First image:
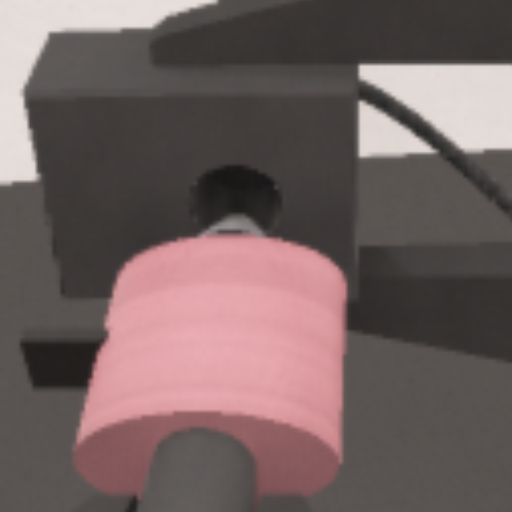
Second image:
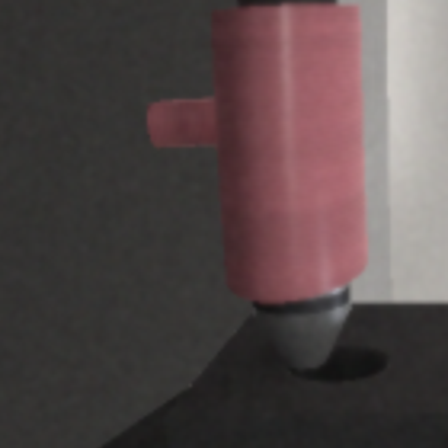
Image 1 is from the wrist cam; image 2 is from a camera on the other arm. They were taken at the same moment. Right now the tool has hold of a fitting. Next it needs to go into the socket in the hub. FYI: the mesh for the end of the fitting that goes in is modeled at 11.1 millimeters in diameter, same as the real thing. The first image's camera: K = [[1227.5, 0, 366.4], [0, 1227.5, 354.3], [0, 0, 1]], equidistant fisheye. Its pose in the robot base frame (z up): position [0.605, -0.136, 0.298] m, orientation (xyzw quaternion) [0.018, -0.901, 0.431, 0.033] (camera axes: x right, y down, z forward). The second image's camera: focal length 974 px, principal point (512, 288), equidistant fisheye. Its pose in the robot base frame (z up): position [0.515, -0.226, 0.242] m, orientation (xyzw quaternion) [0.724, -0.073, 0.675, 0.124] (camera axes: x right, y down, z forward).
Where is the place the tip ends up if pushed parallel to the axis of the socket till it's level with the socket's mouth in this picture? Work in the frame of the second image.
(305, 362)

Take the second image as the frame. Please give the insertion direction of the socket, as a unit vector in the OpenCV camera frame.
[0.00, 0.96, 0.27]

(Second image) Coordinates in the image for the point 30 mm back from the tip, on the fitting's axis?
(290, 97)

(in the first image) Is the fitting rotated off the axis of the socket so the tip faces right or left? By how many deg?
0°

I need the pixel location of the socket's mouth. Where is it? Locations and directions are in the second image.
(338, 363)

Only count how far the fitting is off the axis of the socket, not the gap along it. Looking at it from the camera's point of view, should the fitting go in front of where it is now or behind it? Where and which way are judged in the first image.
front

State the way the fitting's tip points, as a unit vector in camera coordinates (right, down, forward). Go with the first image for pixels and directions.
[0.01, -0.68, 0.74]

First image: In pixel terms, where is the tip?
(238, 230)

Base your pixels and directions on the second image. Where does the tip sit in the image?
(305, 361)

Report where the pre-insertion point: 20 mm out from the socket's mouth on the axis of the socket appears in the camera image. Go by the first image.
(219, 309)

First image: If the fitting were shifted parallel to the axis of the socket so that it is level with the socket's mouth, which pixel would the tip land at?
(238, 229)

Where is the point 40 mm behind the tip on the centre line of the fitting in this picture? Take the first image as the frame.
(204, 466)

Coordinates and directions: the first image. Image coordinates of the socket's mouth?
(236, 204)

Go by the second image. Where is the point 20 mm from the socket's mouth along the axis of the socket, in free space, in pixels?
(329, 189)

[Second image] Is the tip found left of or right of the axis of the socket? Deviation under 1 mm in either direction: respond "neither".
Left
